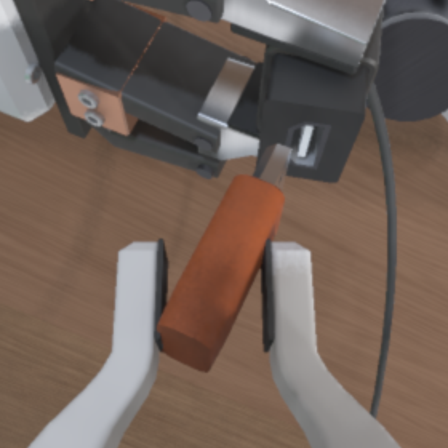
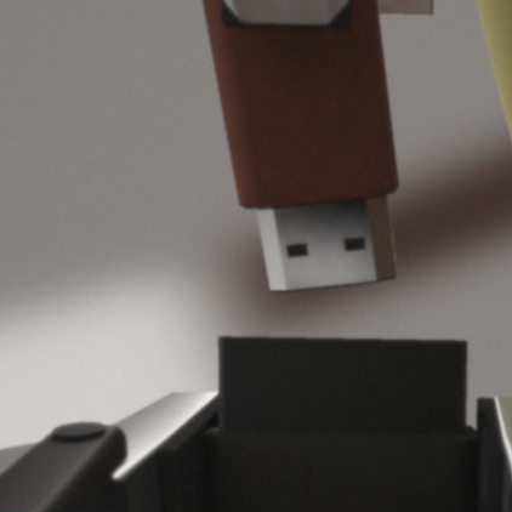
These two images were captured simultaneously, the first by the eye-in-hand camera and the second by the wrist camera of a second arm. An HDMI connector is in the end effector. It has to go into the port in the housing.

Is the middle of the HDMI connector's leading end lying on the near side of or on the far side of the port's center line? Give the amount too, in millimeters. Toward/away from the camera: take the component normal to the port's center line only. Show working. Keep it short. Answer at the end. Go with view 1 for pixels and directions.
View 1: tip at (275, 166), port at (304, 145)
View 2: tip at (334, 284), port at (351, 342)
Let g be the gap along the axis, d the offset away from view 1's camera, and s the offset to the right in view 1
s ≈ -4.8 mm
In view 1 it looks 4.4 mm out along the axis: 0.86 g + 0.51 d + 0.01 s = 4.4
In view 2 it looks -2.0 mm across the axis (right is positive): 1.0 d + 0.08 s = -2.0
Solving: g = 6.1 mm, d = -1.6 mm
Answer: 1.6 mm to the near side
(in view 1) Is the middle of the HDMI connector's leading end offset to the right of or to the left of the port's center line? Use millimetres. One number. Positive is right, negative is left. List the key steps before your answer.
Tip at (275, 166), port at (304, 145)
Gap along the axis ≈ 6.1 mm
Pushed straight in, it lands at (280, 138)
Its miss has a component of 25.2 px left
Scale that way ≈ 5.3 px/mm
Offset = 25.2 / 5.3 = 4.8 mm
Answer: -4.8
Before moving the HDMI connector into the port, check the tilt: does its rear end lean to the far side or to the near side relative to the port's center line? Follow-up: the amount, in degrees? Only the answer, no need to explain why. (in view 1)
8° to the near side
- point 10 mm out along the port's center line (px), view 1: (298, 192)
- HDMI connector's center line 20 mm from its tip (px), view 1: (232, 253)
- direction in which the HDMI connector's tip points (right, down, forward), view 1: [0.42, -0.77, 0.47]
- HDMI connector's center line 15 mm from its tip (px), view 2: (313, 141)
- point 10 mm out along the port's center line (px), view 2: (352, 255)
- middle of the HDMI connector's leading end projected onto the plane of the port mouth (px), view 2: (333, 339)
